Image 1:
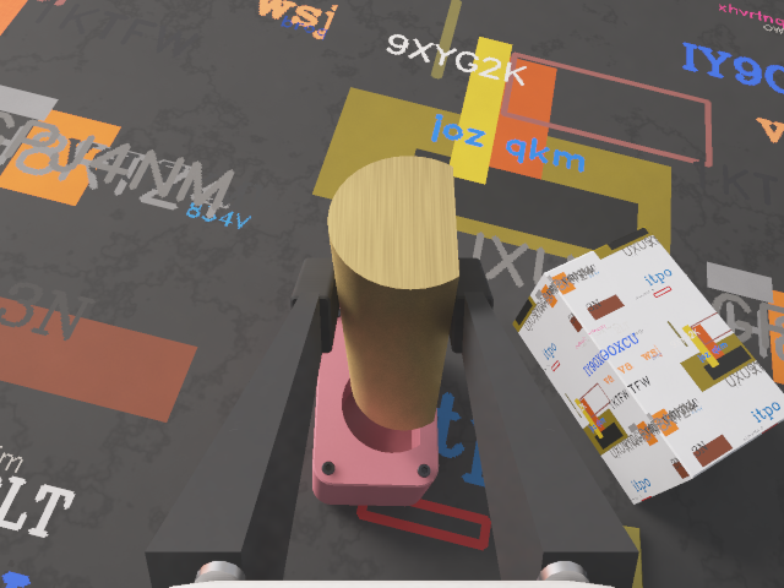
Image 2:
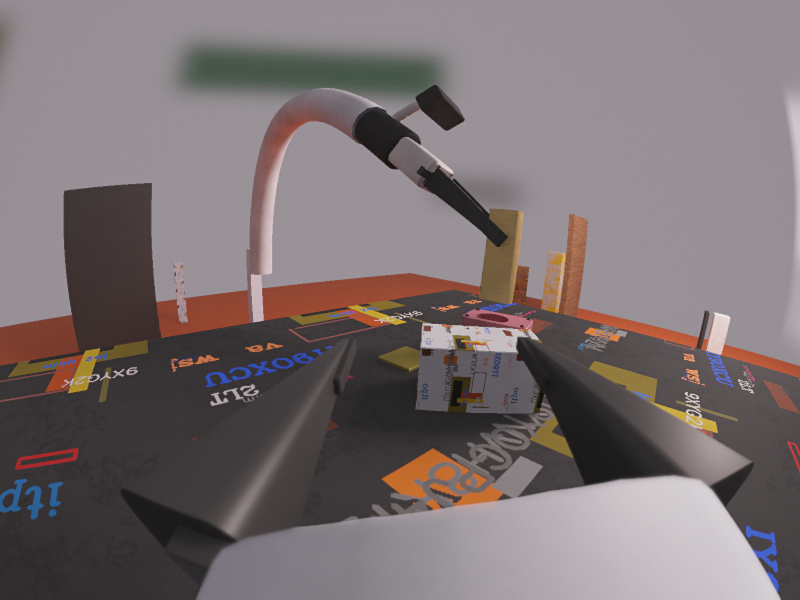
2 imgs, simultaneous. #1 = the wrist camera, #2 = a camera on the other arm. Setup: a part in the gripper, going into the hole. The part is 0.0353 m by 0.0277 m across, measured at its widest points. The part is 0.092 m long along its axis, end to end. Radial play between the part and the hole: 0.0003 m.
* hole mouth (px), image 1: [391, 403]
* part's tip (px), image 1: [403, 379]
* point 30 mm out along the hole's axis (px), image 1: [401, 373]
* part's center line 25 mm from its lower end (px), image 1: [404, 349]
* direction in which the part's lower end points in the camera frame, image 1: [0.00, 0.49, 0.87]
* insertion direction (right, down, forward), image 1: [-0.11, 0.47, 0.87]
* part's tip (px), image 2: [495, 300]
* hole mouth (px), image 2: [491, 317]
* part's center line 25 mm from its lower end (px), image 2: [498, 276]
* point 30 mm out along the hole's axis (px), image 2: [495, 289]
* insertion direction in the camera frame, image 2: [-0.04, 0.97, 0.23]
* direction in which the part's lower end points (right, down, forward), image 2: [-0.12, 0.98, 0.15]
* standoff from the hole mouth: 19 mm
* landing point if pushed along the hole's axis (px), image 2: [493, 318]
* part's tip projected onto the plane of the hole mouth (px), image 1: [396, 398]

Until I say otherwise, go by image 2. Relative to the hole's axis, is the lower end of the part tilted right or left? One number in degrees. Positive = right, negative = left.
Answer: -3

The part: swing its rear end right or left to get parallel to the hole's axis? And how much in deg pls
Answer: 3° left

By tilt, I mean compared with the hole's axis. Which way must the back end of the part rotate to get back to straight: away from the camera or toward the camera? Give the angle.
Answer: Toward the camera, 6°

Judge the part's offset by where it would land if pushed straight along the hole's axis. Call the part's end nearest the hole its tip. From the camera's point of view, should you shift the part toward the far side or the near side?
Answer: The far side

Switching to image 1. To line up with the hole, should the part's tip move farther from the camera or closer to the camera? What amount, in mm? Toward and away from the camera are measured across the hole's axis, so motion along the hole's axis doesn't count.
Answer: 2 mm closer

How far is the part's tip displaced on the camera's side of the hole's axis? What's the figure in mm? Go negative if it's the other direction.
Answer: -2
